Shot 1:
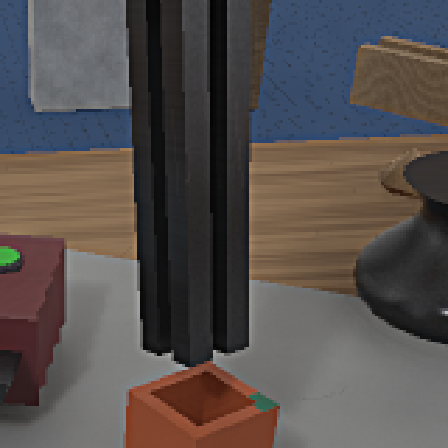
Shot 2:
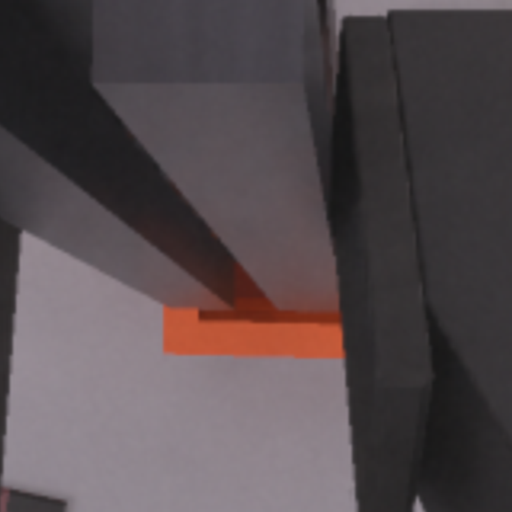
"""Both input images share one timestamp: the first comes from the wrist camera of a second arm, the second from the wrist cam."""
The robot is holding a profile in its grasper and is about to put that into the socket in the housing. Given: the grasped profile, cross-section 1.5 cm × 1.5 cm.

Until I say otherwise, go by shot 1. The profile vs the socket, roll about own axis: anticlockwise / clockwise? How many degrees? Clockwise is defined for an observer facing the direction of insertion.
0 degrees

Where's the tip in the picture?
(194, 348)

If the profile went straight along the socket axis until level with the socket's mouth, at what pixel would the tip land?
(190, 395)

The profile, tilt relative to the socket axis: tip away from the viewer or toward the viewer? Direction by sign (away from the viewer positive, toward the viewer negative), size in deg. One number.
-8

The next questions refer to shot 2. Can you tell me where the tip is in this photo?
(257, 224)

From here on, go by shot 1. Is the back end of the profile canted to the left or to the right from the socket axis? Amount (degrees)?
left, 6 degrees

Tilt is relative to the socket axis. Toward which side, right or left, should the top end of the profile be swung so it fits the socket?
right

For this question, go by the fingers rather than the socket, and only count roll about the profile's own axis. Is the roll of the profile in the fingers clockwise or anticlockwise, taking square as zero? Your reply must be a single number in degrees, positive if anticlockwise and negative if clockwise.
-1

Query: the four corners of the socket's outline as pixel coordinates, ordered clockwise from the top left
(149, 392), (207, 370), (257, 403), (198, 426)

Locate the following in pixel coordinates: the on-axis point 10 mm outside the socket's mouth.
(207, 354)

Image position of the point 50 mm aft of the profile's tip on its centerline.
(189, 76)

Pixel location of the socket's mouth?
(202, 397)

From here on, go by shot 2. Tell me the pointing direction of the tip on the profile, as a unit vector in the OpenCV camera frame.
[0.14, 0.18, 0.97]

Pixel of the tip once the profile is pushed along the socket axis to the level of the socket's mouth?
(264, 215)

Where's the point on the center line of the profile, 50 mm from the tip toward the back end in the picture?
(214, 148)

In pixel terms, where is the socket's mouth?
(282, 238)
